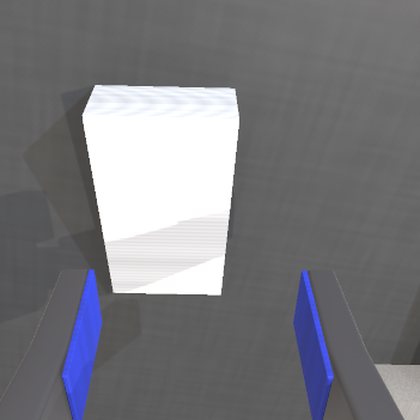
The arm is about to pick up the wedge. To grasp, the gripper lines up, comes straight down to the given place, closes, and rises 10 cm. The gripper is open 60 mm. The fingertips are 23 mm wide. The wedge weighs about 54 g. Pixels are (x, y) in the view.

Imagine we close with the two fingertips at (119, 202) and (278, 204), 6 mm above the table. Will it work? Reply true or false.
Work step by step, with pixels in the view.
Way in: a finger hits the wedge at (112, 193).
Answer: false
